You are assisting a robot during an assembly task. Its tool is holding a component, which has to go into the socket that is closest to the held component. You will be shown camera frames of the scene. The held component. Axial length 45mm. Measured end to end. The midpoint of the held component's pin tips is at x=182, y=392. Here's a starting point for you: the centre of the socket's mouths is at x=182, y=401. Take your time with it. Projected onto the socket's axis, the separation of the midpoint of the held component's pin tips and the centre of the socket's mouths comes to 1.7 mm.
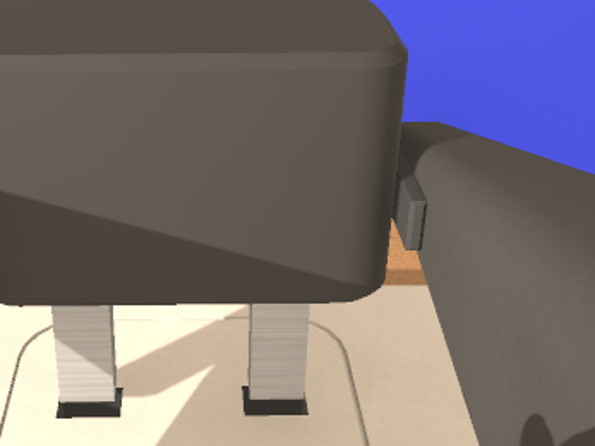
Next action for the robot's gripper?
It's lined up and straight, so guide it straight in.
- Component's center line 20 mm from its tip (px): x=180, y=247
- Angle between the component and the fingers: 91°
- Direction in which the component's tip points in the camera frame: [0.00, 0.89, 0.45]
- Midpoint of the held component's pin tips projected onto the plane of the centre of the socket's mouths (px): x=182, y=403
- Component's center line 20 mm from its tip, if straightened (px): x=180, y=247
